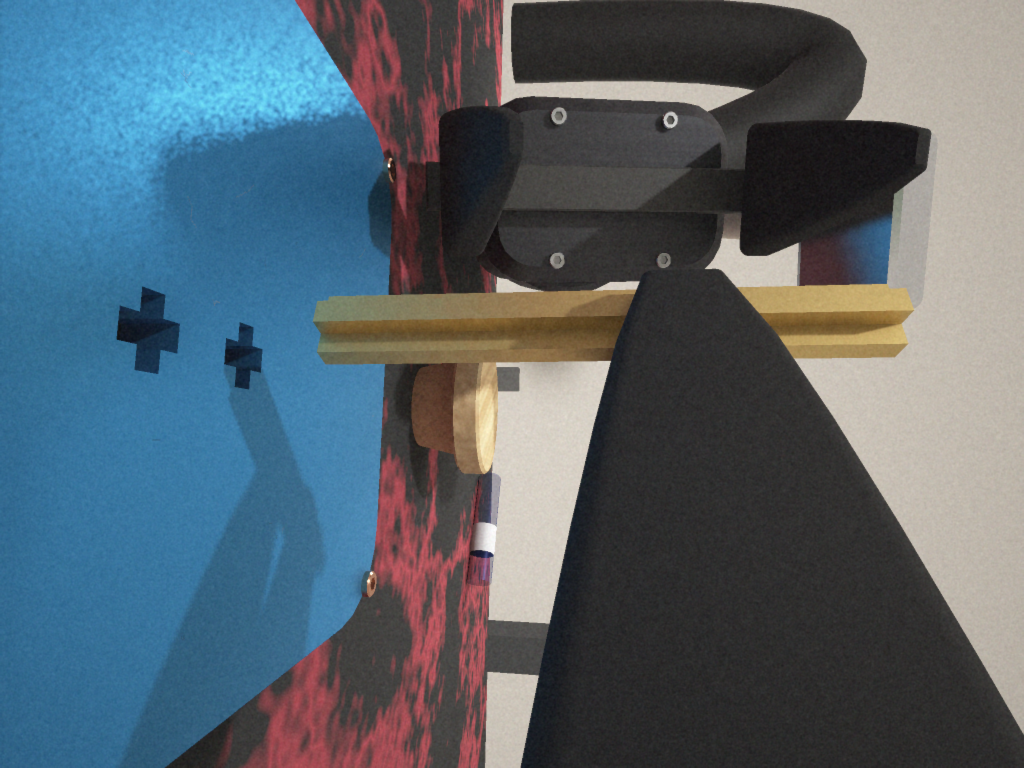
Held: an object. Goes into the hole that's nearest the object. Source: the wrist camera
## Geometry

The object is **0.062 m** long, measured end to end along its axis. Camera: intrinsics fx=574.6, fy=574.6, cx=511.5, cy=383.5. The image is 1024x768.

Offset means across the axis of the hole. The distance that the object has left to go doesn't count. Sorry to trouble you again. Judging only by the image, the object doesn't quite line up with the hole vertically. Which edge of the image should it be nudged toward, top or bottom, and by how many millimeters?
Bottom, 3.2 mm
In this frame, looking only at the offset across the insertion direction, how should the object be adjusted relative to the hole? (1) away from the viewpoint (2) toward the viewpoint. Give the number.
1
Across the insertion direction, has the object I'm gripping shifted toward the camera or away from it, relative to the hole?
It has shifted toward the camera.
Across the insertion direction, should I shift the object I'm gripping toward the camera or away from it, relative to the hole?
I should shift it away from the camera.
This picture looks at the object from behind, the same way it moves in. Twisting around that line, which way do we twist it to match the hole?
Counterclockwise.
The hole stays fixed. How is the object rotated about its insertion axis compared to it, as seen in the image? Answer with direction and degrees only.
clockwise 22.1 degrees
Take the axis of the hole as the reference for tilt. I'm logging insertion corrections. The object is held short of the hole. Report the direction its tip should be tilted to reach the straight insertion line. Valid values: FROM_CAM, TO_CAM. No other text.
FROM_CAM
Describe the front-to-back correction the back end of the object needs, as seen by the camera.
Leaning toward the camera
